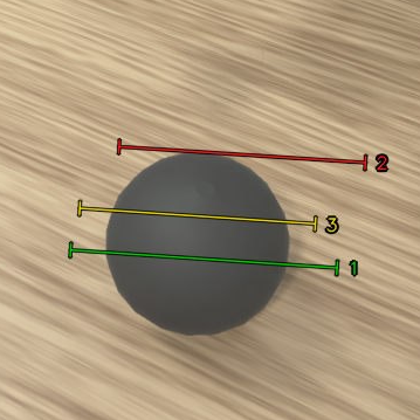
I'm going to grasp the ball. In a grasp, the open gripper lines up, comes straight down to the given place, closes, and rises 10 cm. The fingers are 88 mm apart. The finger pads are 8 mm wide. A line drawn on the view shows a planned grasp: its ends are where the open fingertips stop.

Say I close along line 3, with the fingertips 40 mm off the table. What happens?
It's held firmly, and lifts cleanly.
